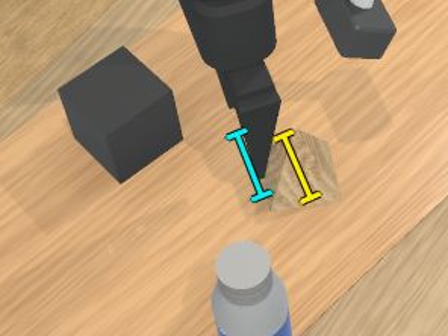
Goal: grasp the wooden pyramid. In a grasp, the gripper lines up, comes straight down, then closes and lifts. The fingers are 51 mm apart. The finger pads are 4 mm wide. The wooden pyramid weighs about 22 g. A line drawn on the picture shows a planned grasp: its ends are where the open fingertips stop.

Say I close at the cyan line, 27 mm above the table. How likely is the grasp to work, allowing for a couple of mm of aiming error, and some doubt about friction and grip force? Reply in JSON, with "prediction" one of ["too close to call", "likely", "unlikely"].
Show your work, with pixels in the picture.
Open fingertips: (236, 134) and (261, 195)
Way in: clear.
Between the pads: nothing. They close 17 mm to the side of it.
Answer: {"prediction": "unlikely"}
